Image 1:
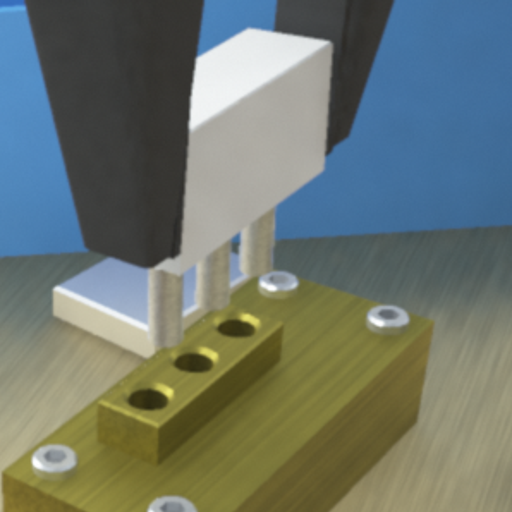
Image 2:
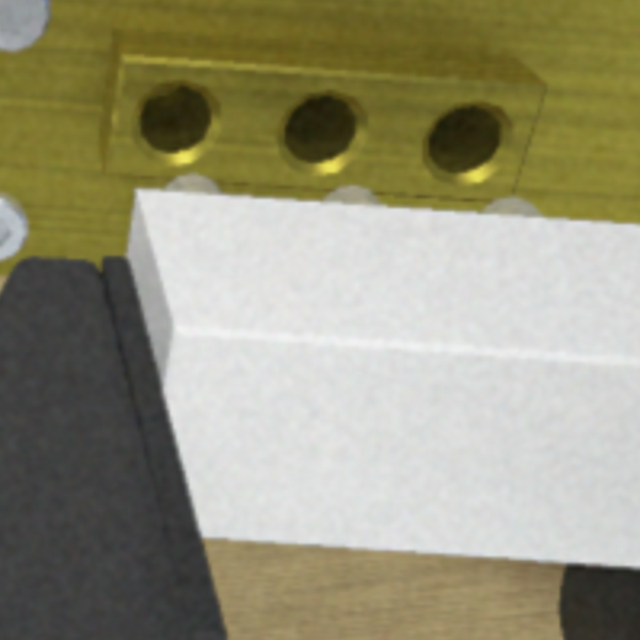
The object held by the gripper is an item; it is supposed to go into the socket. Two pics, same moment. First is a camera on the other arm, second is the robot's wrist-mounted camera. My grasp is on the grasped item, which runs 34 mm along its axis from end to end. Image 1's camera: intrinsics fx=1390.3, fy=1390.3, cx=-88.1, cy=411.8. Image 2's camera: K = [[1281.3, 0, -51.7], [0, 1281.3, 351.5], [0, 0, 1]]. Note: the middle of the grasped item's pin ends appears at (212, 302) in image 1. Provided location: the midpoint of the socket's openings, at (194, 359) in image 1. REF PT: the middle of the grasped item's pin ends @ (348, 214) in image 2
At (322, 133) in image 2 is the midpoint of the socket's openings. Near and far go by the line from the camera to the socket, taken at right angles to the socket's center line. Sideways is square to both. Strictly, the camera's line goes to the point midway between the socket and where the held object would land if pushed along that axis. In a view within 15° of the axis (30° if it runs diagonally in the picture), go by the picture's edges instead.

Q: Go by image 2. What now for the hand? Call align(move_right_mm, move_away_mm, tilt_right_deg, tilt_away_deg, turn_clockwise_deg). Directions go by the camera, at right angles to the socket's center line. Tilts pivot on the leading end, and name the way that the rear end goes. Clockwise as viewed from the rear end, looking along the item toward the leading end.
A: align(1.4, -1.9, -1, 2, 0)
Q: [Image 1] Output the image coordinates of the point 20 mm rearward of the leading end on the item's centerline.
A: (215, 174)
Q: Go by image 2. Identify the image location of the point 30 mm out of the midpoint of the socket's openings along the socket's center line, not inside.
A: (431, 312)
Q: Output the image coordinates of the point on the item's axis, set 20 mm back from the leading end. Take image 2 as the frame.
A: (427, 339)
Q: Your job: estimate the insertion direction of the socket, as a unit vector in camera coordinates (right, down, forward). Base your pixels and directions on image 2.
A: [0.03, -0.51, 0.86]
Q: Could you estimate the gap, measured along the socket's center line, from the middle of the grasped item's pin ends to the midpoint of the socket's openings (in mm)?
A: 10.6
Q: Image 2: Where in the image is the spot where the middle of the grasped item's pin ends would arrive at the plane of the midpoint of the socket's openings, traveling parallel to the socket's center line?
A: (317, 160)
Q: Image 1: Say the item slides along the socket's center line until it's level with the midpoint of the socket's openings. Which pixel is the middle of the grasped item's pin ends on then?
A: (208, 364)
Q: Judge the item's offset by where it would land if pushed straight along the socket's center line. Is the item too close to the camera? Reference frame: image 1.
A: Yes.
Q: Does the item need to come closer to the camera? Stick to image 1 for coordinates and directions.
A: No.
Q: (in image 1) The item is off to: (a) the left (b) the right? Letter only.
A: b
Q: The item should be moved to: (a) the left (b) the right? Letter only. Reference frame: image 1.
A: a
